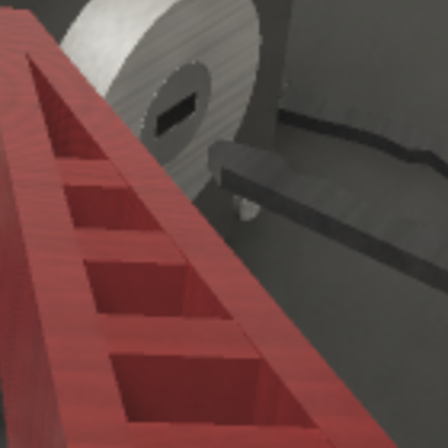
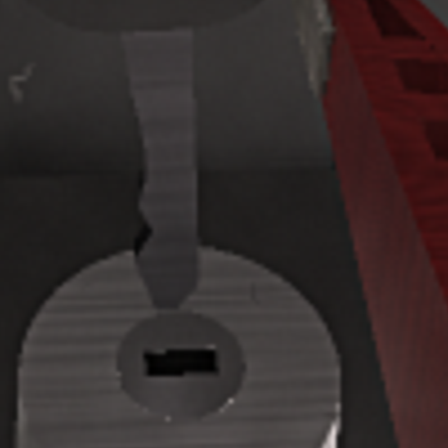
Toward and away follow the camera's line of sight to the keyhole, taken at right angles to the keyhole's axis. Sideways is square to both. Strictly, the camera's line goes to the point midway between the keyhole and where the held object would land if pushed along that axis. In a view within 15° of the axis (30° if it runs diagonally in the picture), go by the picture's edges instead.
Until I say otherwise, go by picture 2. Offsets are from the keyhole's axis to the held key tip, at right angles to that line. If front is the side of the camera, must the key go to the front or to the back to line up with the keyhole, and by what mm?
To the front, 3 mm.

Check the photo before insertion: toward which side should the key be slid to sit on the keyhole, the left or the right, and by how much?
The right, 2 mm

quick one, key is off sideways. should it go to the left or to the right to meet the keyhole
to the right

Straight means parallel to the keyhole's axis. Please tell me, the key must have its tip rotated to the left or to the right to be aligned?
To the left.

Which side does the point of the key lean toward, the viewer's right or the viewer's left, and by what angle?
The viewer's right, 5°

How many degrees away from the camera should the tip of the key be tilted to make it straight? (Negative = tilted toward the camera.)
-5°

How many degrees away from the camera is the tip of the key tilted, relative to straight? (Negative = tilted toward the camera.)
5°

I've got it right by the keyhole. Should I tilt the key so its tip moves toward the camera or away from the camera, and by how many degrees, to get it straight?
Tip toward the camera, 5°
